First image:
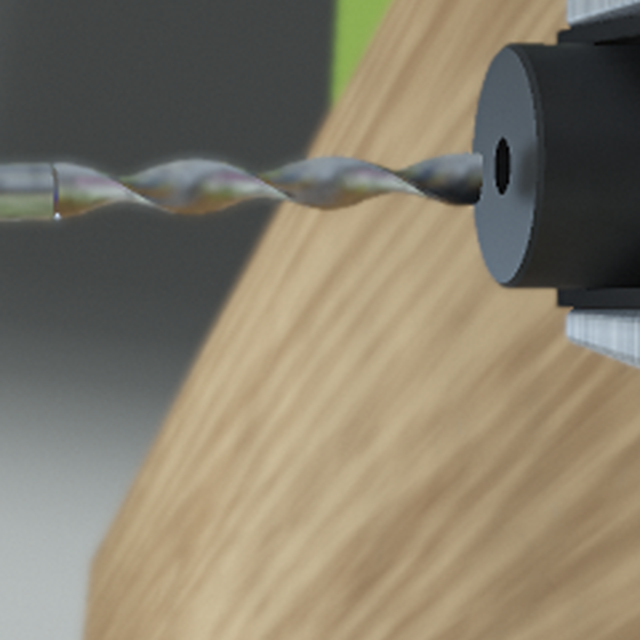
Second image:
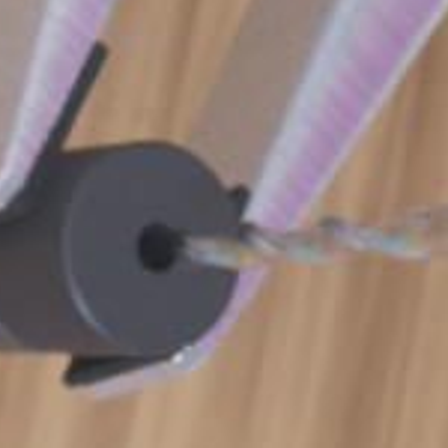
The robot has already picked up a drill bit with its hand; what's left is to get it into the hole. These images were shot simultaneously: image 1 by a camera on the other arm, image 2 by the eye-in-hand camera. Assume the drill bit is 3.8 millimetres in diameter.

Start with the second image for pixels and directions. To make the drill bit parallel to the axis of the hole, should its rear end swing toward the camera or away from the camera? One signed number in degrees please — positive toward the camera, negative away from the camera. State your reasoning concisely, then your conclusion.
Leading end at x=182, y=248
20 mm back along its center line: x=353, y=237
If it were straight, that would be at x=340, y=241
The difference has a component of 13.7 px away from the camera
At about 10.8 px/mm, that's 13.7 / 10.8 = 1.3 mm
Its rear end leans asin(1.3 / 20) = 4° that way, so its leading end points toward the camera
=> 4
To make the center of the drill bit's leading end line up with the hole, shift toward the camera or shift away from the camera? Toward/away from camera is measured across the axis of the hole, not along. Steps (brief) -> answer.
The second image: leading end at x=182, y=248, hole at x=157, y=247
The first image: leading end at x=478, y=179, hole at x=502, y=166
Let g be the gap along the axis, d the offset away from the second image's camera, and s the offset downward in the second image
s ≈ 0.2 mm
In the second image it looks 2.0 mm out along the axis: 0.56 g + 0.83 d = 2.0
In the first image it looks 1.6 mm out along the axis: 0.96 g - 0.2 d + 0.2 s = 1.6
Solving: g = 1.9 mm, d = 1.2 mm
=> toward
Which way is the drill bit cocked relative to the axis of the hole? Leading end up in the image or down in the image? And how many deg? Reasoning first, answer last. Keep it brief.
Leading end at x=182, y=248
20 mm back along its center line: x=353, y=237
If it were straight, that would be at x=340, y=241
The difference has a component of 3.2 px up in the image
At about 13.86 px/mm, that's 3.2 / 13.86 = 0.2 mm
Its rear end leans asin(0.2 / 20) = 1° that way, so its leading end points down in the image
=> down, 1°
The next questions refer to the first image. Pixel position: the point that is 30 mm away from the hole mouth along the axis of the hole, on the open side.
x=68, y=160
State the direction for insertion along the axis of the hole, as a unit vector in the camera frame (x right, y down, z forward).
[0.98, 0.00, 0.21]
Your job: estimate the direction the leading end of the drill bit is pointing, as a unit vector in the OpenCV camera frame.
[0.96, -0.04, 0.26]
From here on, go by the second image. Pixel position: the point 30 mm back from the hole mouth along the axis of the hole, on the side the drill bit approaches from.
x=400, y=235
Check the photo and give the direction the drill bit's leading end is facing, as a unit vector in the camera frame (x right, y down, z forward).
[-0.66, -0.01, 0.75]
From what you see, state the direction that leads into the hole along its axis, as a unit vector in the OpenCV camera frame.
[-0.61, -0.03, 0.79]
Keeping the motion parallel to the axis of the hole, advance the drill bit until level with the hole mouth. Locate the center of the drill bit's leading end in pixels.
x=169, y=249
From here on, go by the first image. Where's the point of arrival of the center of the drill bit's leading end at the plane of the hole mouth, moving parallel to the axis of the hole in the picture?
x=504, y=179
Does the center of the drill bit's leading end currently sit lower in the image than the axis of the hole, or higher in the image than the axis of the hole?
lower
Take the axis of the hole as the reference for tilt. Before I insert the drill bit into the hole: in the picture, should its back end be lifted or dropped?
Lifted
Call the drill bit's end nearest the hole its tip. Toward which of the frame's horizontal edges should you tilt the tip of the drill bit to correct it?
Toward the bottom edge
